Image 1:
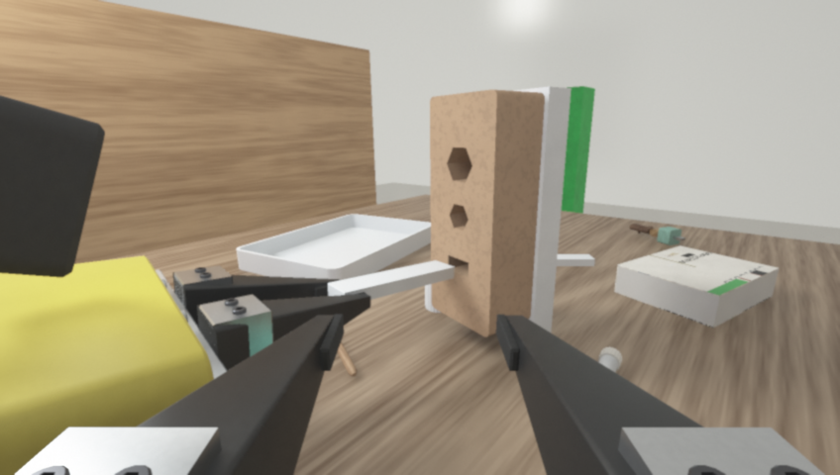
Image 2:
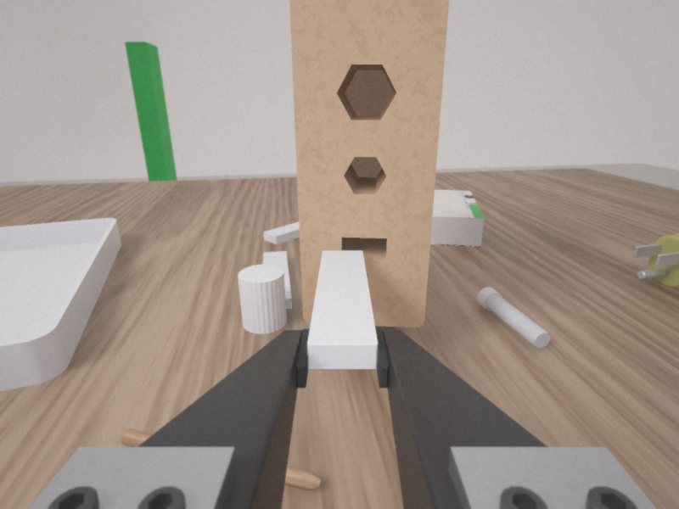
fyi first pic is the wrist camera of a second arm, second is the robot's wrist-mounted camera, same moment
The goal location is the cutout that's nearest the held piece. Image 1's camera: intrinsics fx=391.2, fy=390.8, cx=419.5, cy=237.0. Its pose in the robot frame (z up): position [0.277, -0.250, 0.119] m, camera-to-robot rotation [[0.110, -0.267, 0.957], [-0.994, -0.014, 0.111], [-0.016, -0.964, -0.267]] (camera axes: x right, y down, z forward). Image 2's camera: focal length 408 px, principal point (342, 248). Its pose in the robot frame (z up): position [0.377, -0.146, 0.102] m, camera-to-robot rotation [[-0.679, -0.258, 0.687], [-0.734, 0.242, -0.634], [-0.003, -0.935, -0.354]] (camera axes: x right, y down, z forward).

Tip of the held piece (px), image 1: (445, 269)
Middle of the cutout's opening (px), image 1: (458, 266)
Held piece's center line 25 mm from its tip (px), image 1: (409, 277)
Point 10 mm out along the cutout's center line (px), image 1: (443, 270)
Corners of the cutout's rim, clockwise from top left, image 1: (448, 255), (468, 262), (468, 277), (448, 269)
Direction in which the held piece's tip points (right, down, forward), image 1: [0.75, -0.12, 0.65]
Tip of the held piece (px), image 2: (342, 258)
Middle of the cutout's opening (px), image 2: (363, 248)
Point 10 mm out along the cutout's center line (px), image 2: (362, 258)
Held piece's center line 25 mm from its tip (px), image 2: (342, 283)
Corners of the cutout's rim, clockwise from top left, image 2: (341, 237), (386, 238), (386, 259), (341, 258)
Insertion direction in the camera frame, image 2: [0.09, -0.35, 0.93]
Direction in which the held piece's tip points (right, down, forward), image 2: [0.00, -0.28, 0.96]
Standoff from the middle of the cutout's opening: 2.7 mm
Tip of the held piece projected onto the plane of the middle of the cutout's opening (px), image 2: (343, 255)
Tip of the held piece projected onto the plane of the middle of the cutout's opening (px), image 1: (448, 267)

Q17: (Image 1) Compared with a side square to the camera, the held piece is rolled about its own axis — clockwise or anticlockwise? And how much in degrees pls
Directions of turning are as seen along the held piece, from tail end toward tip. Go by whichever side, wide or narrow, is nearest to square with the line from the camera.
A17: 24° clockwise

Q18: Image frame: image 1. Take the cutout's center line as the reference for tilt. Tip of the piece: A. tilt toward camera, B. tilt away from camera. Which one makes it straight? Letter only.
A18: A

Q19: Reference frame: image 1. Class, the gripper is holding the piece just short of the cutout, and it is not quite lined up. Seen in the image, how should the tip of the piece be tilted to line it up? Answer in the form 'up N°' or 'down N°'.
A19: up 2°

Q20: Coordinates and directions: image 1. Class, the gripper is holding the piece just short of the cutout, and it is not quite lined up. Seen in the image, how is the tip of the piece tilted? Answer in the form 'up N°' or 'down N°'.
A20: down 2°

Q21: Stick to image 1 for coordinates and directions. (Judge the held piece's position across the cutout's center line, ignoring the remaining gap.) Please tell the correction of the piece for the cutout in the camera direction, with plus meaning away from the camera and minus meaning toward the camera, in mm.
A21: -8.3 mm

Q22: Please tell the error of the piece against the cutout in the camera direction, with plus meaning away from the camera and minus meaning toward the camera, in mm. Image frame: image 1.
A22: +8.3 mm

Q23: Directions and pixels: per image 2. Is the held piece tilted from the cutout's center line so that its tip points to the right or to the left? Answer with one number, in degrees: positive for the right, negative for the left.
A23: -4

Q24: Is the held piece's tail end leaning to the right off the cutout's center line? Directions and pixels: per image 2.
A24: Yes

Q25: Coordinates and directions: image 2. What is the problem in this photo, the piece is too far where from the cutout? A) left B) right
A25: A

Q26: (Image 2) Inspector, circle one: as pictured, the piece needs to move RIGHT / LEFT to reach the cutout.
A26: Right
